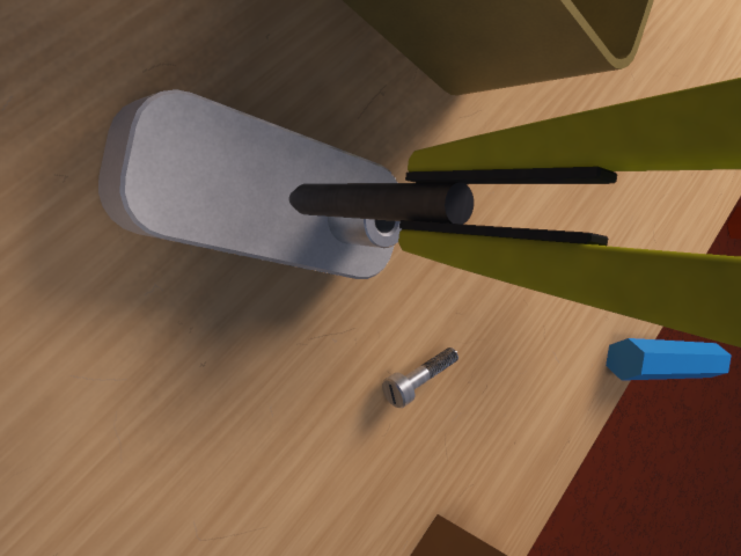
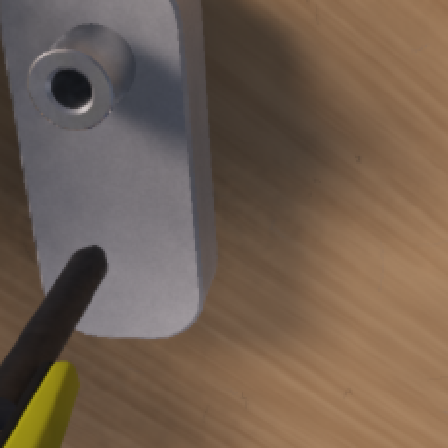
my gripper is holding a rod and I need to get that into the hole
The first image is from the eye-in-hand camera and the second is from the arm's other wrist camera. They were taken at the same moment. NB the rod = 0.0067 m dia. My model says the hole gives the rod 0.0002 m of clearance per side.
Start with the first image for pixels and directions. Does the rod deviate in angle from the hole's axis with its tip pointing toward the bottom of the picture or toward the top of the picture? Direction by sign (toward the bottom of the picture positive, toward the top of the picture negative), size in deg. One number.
0

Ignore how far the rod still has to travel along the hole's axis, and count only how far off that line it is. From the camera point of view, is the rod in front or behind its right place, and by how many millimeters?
In front, 29 mm

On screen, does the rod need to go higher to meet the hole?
No

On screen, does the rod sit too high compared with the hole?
Yes
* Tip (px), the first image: [296, 199]
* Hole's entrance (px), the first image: [387, 219]
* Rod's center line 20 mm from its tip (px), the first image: [350, 200]
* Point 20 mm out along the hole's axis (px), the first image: [443, 223]
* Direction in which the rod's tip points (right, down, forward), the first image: [-0.62, -0.12, 0.77]
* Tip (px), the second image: [95, 254]
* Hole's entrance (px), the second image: [69, 90]
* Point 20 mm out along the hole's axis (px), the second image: [29, 132]
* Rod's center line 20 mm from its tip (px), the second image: [61, 310]
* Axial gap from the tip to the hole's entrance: 0.004 m
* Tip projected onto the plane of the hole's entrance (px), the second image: [101, 245]
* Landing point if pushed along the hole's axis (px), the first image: [287, 198]
